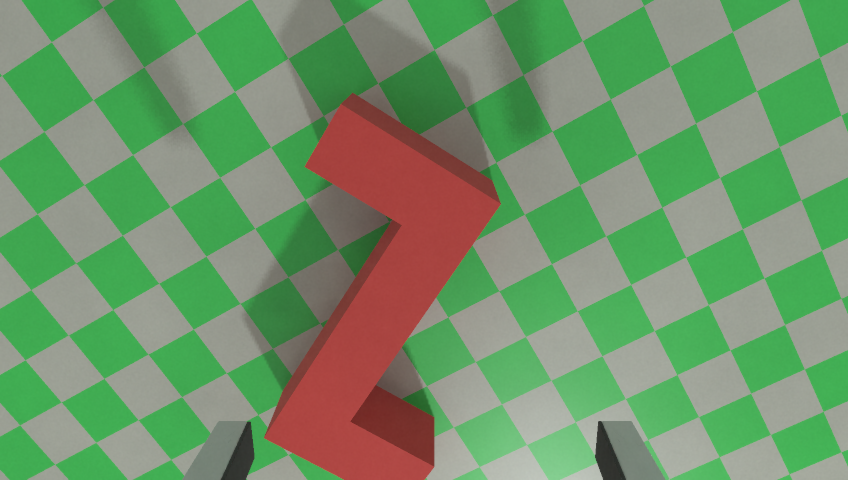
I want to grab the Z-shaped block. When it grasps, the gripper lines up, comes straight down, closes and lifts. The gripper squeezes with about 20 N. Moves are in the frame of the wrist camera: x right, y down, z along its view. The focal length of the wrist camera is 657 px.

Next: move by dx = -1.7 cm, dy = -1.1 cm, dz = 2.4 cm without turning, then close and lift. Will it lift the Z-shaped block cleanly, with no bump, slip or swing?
No
